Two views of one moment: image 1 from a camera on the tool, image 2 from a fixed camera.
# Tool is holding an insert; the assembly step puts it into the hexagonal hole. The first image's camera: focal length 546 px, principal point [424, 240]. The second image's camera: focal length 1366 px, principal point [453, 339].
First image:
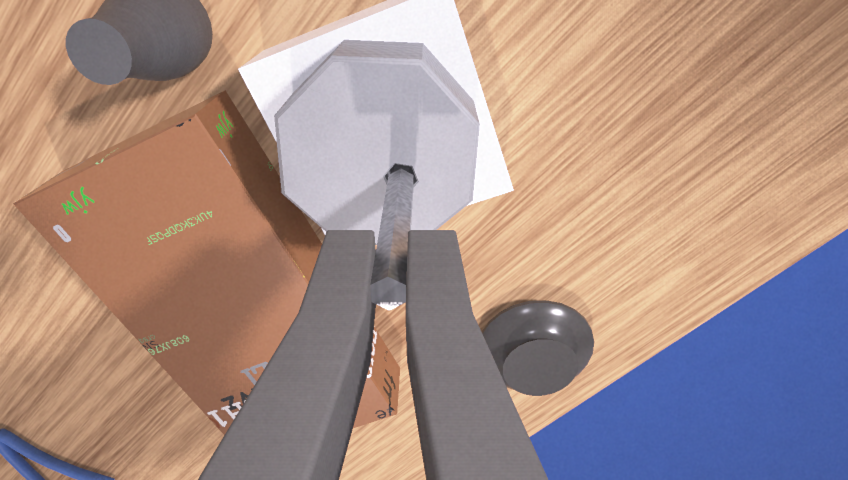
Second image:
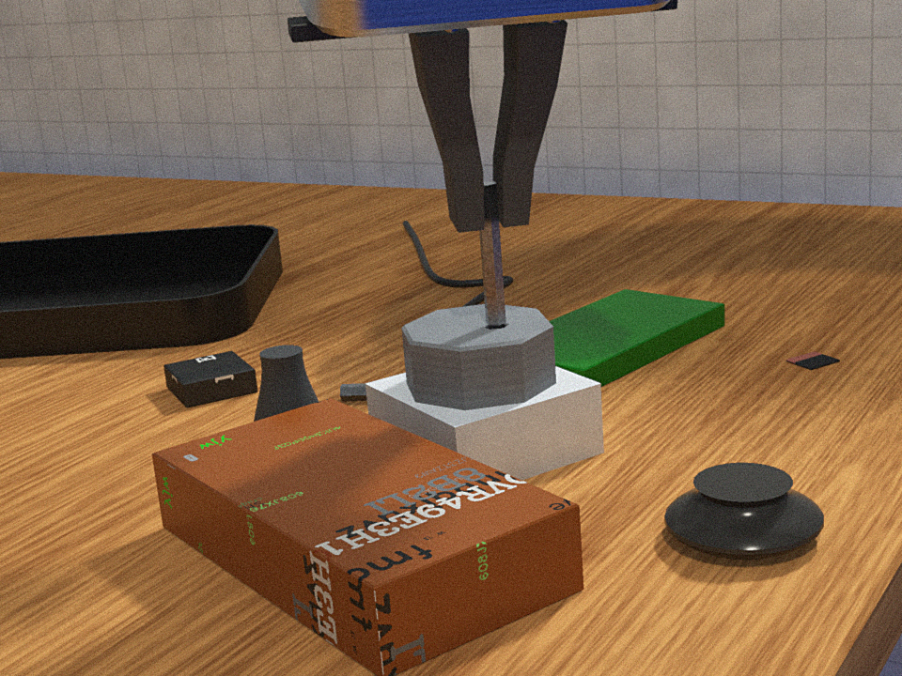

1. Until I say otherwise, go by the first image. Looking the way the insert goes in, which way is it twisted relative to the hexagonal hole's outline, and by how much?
Clockwise, 20°
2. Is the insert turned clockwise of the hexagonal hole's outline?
Yes.
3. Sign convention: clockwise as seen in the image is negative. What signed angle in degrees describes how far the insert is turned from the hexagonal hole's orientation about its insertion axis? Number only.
-20
